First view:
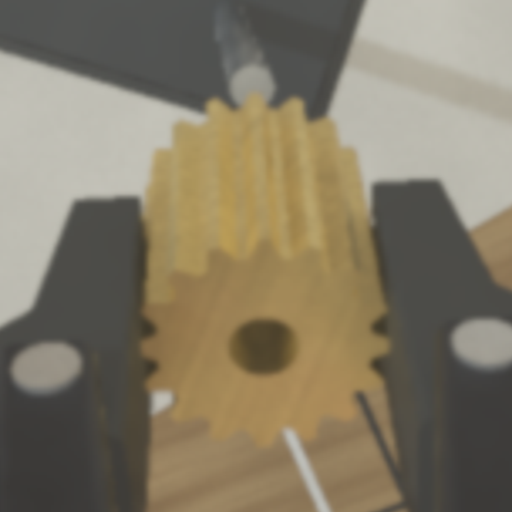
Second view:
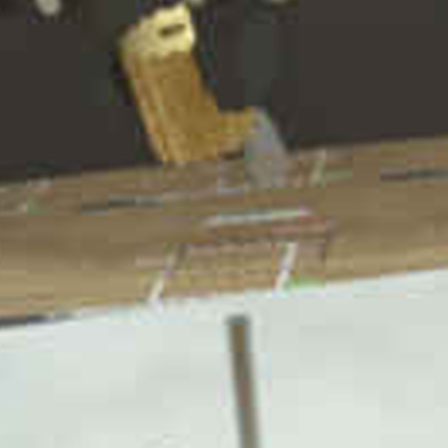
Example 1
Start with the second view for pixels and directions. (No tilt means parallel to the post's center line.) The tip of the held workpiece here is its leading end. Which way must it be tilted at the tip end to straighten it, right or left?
left
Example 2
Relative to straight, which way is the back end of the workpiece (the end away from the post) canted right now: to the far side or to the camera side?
Camera side
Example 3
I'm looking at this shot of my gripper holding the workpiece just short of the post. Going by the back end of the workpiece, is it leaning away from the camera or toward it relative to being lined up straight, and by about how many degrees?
Toward the camera, 14°
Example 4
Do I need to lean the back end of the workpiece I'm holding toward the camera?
No.
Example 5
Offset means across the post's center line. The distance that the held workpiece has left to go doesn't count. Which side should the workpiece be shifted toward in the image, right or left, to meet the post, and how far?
Right, 2.8 mm
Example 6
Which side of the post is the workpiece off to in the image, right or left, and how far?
Left, 2.8 mm
